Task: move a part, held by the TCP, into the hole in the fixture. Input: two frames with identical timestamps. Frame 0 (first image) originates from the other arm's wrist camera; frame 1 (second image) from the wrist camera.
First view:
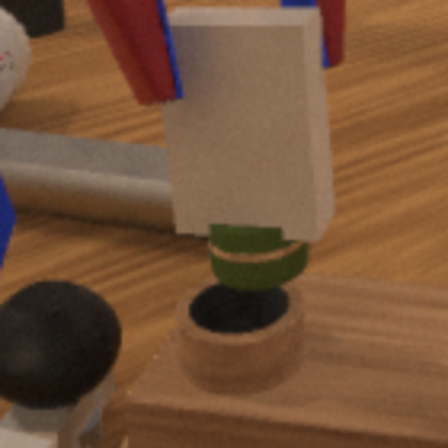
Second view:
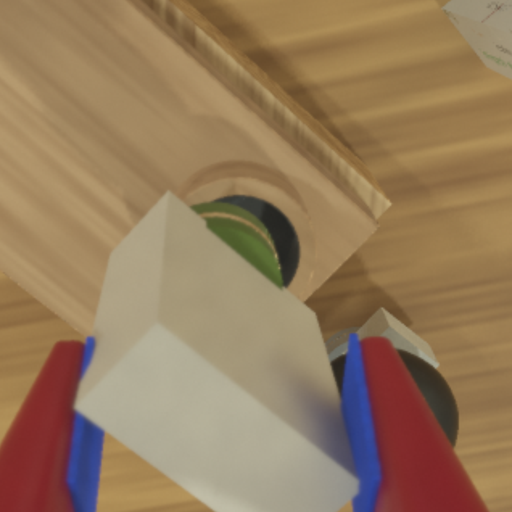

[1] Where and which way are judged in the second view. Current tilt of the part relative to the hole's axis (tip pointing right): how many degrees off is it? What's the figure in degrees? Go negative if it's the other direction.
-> -0.8
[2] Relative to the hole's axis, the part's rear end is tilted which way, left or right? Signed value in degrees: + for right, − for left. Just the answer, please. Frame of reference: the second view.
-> +0.8
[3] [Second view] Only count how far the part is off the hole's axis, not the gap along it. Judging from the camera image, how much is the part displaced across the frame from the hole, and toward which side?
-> 5.0 mm toward the left
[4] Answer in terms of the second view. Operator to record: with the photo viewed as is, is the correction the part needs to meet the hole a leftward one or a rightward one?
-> Rightward
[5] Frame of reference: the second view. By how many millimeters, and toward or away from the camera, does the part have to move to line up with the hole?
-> 3.2 mm away from the camera.
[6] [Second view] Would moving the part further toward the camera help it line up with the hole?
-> No
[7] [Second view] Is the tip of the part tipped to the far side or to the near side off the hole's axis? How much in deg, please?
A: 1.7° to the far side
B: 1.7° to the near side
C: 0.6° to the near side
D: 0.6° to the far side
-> B
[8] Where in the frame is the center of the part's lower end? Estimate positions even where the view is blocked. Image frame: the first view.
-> [260, 265]
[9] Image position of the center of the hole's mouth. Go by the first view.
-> [239, 305]
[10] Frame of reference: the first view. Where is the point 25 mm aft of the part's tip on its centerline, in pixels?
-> [251, 170]
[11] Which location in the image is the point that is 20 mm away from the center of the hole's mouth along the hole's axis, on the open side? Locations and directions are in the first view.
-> [233, 232]
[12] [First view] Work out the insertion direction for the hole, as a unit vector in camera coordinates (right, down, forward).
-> [0.04, 0.96, 0.29]
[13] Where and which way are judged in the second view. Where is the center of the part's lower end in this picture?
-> [213, 259]
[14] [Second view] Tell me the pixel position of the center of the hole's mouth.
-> [238, 254]
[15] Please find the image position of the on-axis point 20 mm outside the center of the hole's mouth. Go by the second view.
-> [241, 291]
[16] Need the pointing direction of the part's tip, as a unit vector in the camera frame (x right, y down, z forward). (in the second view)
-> [-0.02, -0.36, 0.93]
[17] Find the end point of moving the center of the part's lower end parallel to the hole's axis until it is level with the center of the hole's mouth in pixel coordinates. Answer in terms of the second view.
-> [212, 240]
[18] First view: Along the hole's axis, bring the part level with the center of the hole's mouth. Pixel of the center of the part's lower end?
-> [263, 304]
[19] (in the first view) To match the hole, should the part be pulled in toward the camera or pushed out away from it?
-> Pushed out
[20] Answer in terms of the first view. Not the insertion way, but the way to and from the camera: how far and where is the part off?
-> 0.8 mm too close to the camera
